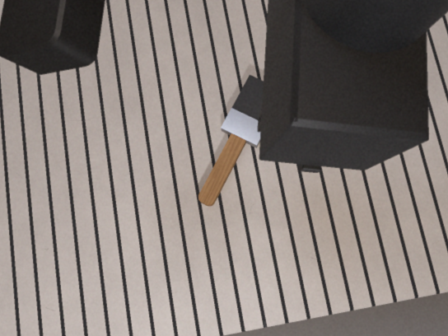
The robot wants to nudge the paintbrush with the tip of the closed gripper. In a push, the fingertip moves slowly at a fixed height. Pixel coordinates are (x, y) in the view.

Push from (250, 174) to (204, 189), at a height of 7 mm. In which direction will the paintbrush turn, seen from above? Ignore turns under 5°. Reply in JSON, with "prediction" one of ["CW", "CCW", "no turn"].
{"prediction": "CW"}

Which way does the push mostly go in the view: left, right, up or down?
left
